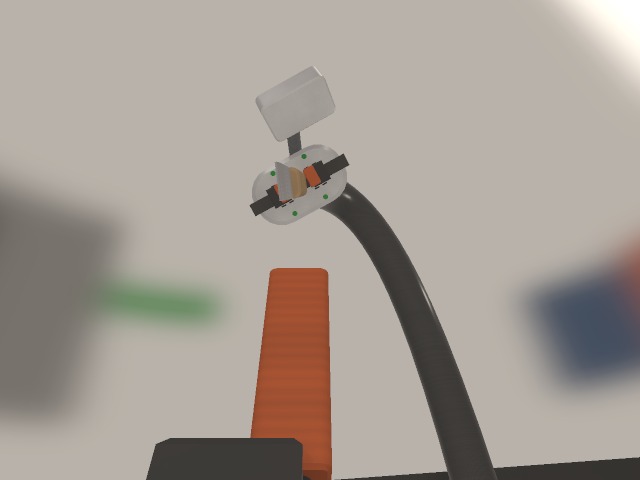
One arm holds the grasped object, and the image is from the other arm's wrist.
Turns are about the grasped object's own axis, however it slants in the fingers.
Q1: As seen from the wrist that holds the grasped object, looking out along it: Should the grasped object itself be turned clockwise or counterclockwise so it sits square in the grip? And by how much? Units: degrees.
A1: 22° clockwise

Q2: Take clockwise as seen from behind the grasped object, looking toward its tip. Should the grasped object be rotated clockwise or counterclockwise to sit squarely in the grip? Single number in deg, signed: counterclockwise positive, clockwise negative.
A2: -22

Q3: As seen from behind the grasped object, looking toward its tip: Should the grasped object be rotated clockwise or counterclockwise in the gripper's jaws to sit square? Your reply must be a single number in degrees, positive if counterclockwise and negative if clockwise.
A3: -22
